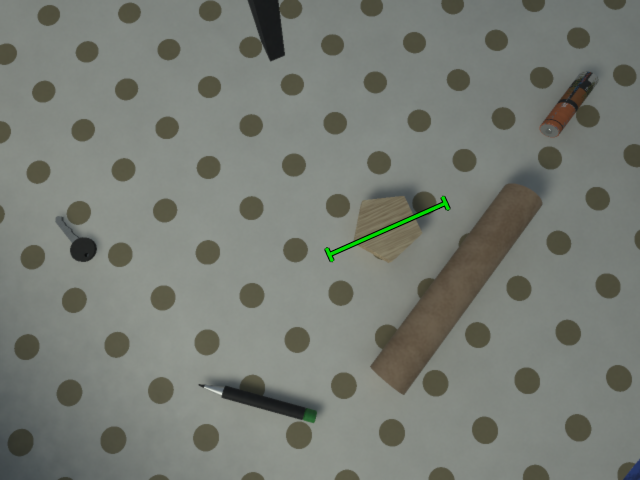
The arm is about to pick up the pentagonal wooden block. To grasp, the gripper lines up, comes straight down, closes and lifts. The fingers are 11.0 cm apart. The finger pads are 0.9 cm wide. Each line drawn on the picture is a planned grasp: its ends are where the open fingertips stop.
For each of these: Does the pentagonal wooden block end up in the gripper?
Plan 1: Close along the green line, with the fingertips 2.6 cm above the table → No.
